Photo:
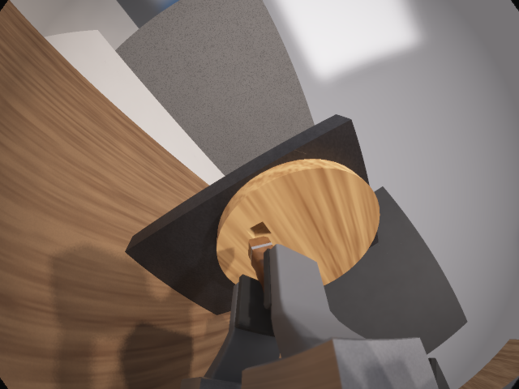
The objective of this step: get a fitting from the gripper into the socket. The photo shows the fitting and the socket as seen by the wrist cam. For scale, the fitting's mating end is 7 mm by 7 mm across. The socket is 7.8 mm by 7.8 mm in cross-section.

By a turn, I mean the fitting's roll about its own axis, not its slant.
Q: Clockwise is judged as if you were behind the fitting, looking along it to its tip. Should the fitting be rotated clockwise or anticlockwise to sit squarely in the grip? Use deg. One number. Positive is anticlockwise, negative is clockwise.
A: -29
